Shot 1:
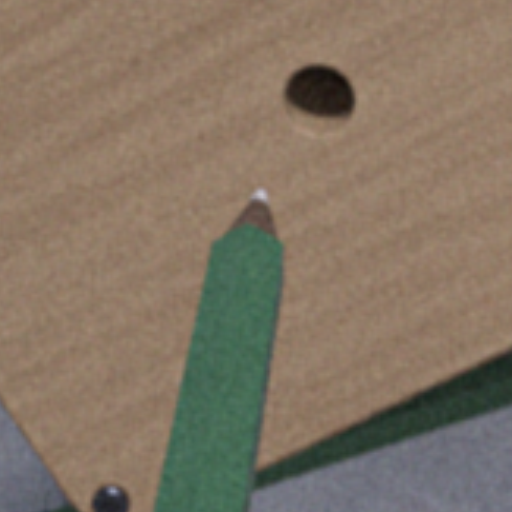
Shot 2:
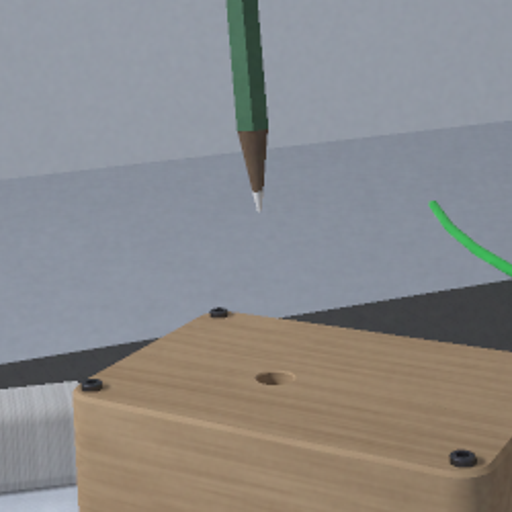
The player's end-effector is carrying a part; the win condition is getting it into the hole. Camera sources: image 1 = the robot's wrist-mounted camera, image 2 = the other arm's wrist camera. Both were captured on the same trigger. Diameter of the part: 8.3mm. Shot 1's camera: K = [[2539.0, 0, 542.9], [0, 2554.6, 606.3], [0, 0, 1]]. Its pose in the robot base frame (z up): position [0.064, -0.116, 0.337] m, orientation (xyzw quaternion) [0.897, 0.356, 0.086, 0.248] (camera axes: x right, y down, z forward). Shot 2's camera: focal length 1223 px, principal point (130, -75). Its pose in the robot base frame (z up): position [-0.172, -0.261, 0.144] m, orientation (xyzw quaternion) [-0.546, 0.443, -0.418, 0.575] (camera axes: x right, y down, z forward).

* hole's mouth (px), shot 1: (319, 100)
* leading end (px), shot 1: (261, 192)
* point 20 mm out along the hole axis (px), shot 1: (301, 159)
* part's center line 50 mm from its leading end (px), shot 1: (223, 394)
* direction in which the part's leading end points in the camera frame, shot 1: [-0.03, -0.50, 0.86]
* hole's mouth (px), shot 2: (275, 377)
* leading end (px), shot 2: (259, 211)
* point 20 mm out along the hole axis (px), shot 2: (271, 291)
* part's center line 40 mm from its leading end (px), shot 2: (244, 37)
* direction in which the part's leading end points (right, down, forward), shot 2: [0.08, 1.00, -0.06]
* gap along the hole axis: 39 mm
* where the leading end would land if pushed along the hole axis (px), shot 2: (268, 383)
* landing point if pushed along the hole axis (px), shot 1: (299, 73)
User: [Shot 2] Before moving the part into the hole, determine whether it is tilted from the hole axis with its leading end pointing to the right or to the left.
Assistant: right
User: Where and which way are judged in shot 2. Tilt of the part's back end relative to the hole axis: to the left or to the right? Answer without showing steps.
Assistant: left
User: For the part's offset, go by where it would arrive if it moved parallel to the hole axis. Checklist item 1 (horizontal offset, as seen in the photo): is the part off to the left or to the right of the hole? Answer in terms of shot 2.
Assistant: Left
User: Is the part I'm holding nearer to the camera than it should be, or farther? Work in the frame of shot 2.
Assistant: It's nearer than it should be.
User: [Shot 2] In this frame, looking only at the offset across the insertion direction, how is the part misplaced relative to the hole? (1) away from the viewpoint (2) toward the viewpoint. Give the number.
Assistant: 2
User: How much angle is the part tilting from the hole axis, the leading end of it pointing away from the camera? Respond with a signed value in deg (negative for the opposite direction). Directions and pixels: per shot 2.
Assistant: -2
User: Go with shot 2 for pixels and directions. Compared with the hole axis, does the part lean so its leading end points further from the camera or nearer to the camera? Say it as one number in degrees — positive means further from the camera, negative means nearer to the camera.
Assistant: -2
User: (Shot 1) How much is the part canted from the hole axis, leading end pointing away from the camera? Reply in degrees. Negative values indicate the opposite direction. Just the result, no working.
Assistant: 1
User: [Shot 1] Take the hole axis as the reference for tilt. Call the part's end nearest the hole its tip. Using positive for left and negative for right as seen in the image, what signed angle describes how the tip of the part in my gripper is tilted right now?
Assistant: 3°
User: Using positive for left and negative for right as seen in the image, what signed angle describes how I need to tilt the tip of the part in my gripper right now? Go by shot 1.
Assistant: -3°
